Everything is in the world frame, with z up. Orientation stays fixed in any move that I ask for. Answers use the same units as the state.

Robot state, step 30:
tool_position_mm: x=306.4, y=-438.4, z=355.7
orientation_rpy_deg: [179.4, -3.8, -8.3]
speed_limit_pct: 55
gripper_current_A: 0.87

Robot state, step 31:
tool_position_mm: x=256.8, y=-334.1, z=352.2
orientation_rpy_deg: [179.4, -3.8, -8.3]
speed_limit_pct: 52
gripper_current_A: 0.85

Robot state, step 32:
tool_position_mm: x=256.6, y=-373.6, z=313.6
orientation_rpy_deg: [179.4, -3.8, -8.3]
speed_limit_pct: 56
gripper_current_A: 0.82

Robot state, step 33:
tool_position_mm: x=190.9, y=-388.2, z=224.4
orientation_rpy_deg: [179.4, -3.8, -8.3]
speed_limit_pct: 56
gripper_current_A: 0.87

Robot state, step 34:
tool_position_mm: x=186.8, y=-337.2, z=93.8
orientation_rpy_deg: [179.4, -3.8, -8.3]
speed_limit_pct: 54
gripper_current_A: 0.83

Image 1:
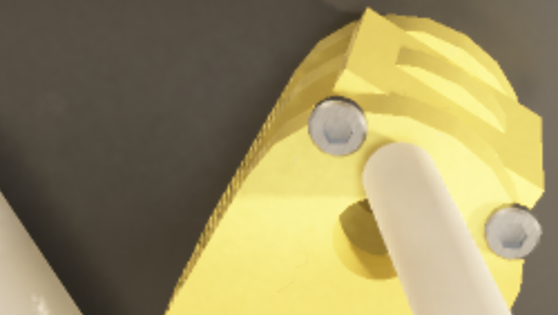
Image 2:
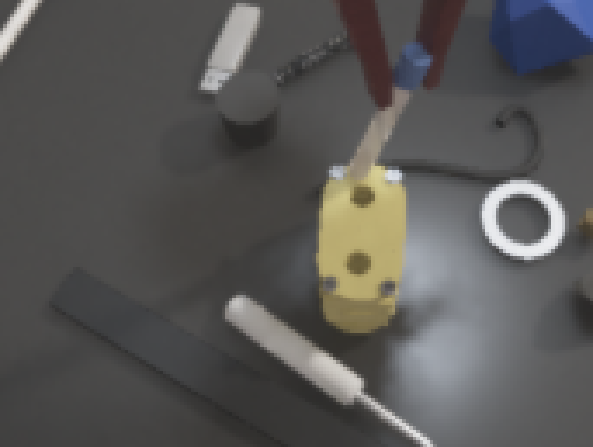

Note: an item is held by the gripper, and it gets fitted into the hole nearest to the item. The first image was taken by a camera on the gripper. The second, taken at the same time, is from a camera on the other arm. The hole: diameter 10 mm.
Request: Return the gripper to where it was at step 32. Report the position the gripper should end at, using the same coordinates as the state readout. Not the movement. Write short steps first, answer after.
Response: Now at x=186.8, y=-337.2, z=93.8
Move by x=69.8, y=-36.4, z=219.8
x: 186.8 + 69.8 = 256.6
y: -337.2 - 36.4 = -373.6
z: 93.8 + 219.8 = 313.6
Final answer: x=256.6, y=-373.6, z=313.6

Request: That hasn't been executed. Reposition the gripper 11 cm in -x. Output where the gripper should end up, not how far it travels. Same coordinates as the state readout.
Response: x=76.8, y=-337.2, z=93.8
